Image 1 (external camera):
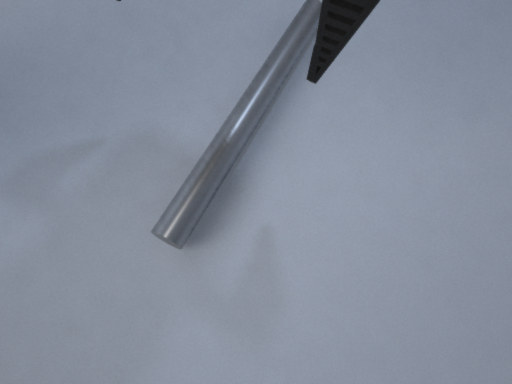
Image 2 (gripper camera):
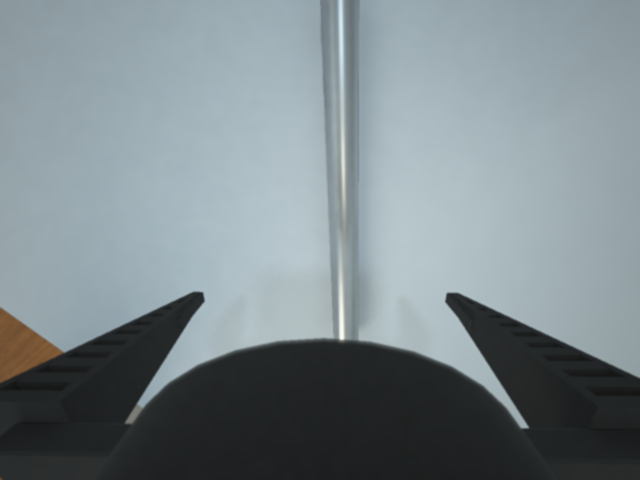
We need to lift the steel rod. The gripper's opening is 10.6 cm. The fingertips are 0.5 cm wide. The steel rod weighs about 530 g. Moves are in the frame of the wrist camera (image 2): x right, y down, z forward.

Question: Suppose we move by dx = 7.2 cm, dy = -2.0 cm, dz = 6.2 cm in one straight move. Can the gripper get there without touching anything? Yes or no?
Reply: No

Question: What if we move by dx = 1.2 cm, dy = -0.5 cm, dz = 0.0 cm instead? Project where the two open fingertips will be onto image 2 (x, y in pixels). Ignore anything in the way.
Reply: [230, 284] and [472, 284]

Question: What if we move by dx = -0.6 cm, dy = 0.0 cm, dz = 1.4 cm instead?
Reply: [205, 289] and [417, 290]
